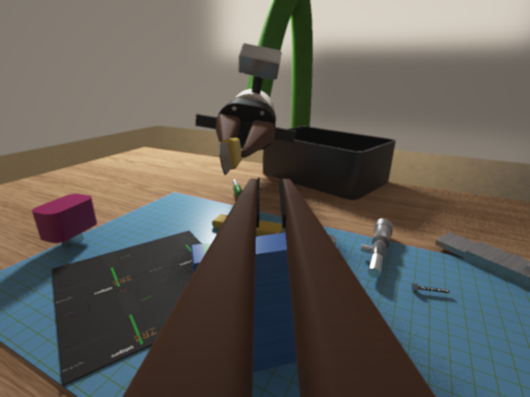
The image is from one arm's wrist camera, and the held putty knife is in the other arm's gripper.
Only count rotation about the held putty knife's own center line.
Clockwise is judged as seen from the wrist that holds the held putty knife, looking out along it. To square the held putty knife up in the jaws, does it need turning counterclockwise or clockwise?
Counterclockwise
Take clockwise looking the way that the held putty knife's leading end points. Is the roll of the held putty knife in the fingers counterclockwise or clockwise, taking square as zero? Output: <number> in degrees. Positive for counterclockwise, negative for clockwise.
-18.7
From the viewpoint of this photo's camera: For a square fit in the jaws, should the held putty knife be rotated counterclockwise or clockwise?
Clockwise
